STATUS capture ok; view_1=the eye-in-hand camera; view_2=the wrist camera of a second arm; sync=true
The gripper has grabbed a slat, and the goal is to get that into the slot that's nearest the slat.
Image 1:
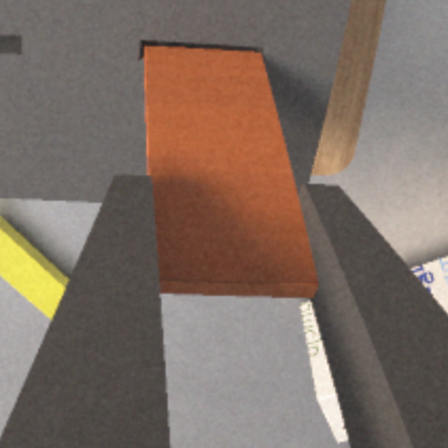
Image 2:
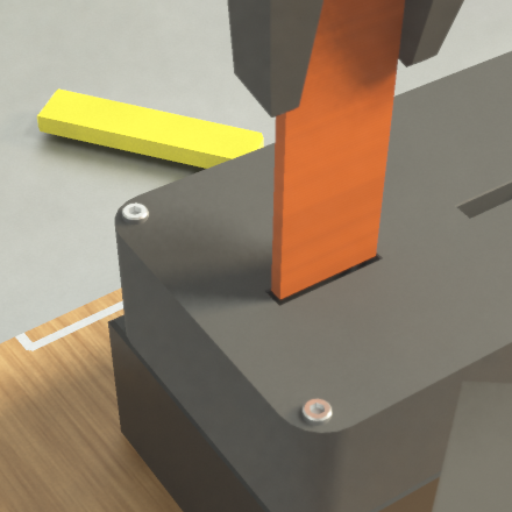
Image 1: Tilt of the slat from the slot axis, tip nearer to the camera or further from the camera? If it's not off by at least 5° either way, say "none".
none
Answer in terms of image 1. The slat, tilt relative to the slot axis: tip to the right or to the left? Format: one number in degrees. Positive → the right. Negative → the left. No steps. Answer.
0
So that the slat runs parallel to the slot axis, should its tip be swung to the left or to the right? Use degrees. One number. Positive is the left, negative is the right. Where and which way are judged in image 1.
0
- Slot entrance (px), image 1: (202,54)
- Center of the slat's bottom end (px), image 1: (202,55)
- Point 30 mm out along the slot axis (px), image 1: (215,144)
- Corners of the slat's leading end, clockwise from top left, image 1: (144,45), (260,52), (258,64), (143,58)
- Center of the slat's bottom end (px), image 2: (324,273)
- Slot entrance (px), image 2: (324,274)
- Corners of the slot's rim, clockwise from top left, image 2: (266,291), (367,245), (380,258), (279,304)
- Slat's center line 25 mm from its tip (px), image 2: (331,169)
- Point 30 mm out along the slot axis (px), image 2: (334,147)
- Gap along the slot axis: 0.2 mm
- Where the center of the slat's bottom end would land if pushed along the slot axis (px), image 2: (324,274)
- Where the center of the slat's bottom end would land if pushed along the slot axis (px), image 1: (202,54)
